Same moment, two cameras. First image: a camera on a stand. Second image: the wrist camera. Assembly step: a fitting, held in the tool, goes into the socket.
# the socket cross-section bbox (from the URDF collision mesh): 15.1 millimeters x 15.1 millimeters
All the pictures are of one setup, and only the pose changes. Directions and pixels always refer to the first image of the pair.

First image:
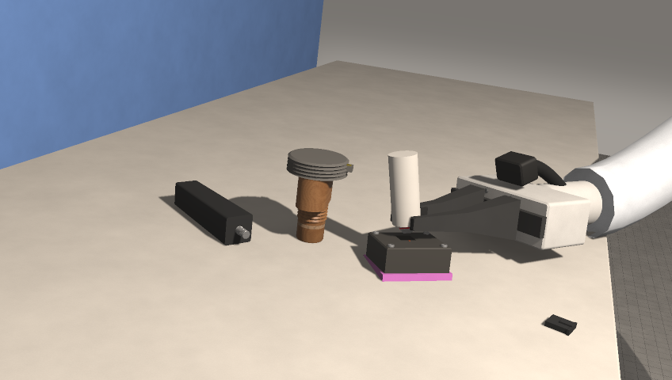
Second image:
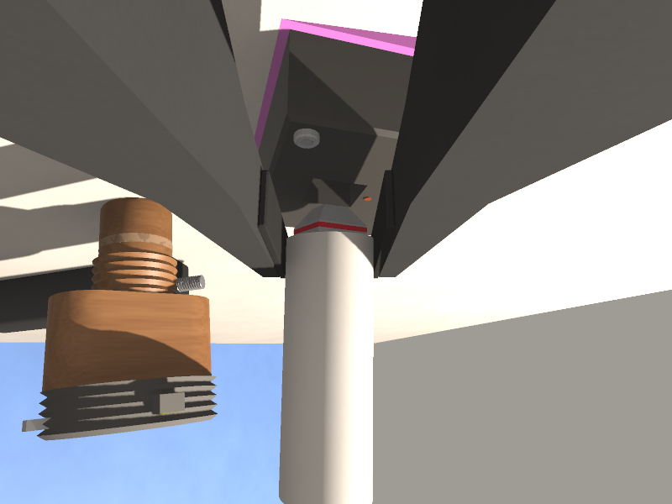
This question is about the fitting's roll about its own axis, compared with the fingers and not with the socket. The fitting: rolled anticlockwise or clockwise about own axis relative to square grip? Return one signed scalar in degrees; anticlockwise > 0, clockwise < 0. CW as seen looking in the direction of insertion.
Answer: -31
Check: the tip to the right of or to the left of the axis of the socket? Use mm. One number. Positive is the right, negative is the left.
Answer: 1
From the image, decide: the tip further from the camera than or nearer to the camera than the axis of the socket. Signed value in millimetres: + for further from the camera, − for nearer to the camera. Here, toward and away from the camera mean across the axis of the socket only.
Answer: 2
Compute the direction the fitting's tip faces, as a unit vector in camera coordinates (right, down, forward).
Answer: [0.08, 0.95, 0.29]
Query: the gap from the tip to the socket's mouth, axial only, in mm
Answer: 5 mm

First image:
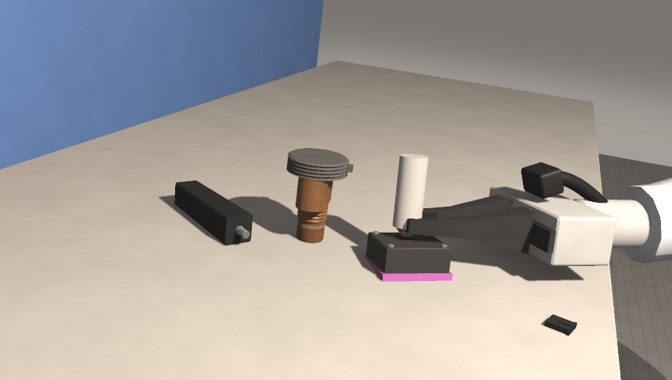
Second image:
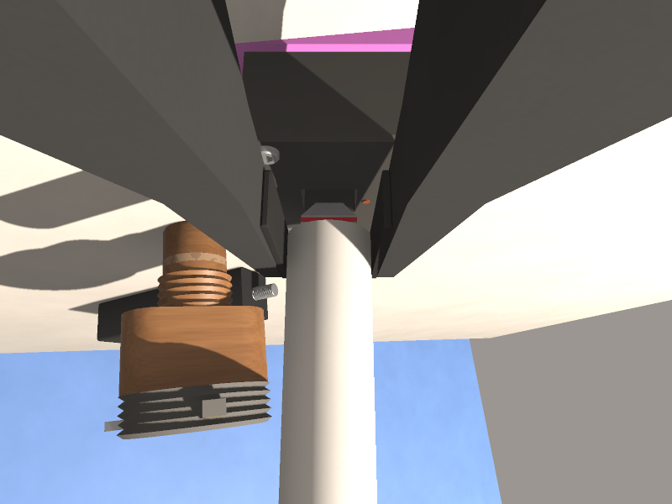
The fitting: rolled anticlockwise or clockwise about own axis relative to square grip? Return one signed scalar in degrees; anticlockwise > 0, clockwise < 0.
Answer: 0
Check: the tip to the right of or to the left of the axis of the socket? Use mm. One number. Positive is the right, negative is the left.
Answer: 0
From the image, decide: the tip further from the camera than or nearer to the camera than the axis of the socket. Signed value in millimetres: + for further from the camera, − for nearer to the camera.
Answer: 0
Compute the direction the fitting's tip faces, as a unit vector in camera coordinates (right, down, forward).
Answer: [-0.09, 0.97, 0.21]
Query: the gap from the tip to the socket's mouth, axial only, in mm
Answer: 2 mm

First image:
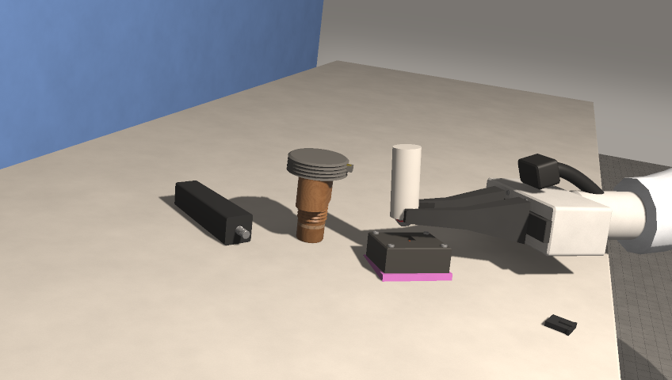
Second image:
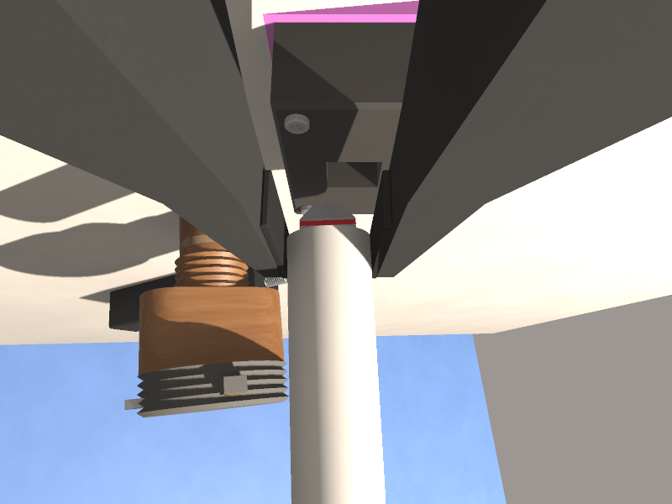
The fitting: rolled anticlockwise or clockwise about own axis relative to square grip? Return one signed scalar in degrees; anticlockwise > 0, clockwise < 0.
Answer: 0
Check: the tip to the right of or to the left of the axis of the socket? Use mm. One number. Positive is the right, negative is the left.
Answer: -3
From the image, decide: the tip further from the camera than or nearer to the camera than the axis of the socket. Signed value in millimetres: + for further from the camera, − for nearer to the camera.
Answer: 7
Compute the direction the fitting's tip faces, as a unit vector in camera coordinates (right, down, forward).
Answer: [-0.02, 0.96, 0.27]
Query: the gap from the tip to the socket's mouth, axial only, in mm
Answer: 10 mm

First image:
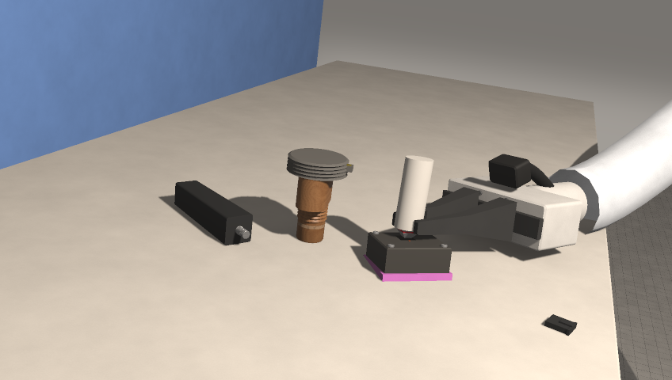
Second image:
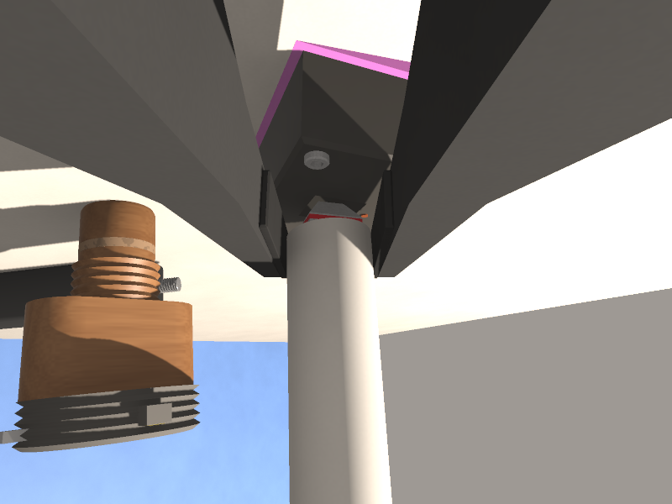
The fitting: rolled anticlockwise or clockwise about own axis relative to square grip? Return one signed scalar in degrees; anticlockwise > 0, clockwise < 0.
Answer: -19
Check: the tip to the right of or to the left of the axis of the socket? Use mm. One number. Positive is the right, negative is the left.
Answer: 1
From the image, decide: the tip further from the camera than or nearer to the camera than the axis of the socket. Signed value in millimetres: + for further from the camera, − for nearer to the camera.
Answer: 3
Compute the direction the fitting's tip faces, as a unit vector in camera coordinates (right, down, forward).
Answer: [-0.14, 0.96, 0.22]
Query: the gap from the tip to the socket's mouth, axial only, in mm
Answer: 0 mm
